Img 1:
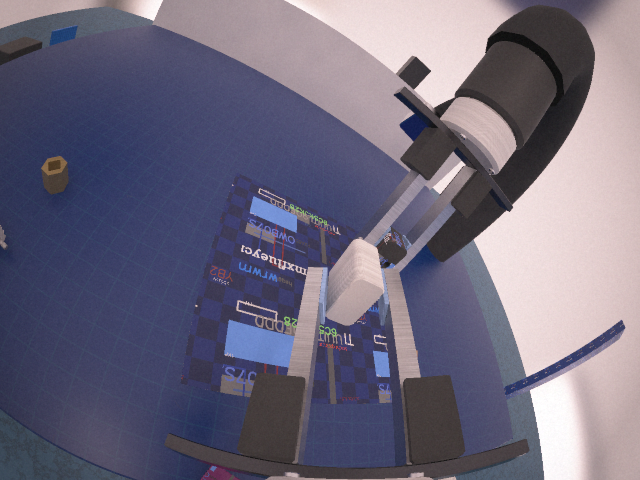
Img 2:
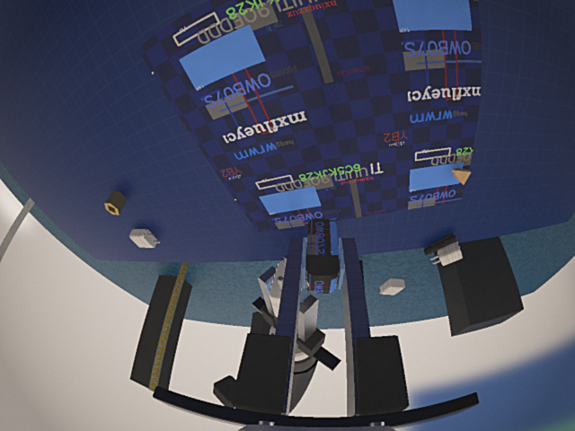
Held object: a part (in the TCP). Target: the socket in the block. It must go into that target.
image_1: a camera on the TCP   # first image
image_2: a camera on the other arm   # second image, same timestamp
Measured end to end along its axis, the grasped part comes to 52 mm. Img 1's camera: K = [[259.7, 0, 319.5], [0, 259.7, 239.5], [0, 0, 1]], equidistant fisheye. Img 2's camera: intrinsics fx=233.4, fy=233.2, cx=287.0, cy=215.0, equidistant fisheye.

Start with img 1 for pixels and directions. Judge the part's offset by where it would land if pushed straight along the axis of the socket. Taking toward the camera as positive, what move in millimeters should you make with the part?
-25 mm
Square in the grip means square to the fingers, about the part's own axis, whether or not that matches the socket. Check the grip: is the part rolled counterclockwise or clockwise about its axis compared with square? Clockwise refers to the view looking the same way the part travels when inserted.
clockwise
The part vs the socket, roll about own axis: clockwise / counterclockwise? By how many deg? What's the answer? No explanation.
8° counterclockwise
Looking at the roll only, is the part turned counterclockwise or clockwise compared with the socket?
counterclockwise
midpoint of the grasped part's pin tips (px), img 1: (352, 249)
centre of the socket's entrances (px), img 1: (377, 272)
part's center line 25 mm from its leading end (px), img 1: (352, 272)
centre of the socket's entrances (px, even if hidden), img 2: (325, 259)
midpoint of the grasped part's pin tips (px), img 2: (283, 267)
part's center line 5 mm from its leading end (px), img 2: (284, 271)
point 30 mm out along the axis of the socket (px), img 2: (323, 282)
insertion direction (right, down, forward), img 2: [-0.06, -0.75, -0.66]
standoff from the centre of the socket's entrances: 3 mm
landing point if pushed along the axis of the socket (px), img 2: (283, 264)
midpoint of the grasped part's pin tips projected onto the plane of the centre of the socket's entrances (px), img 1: (352, 246)
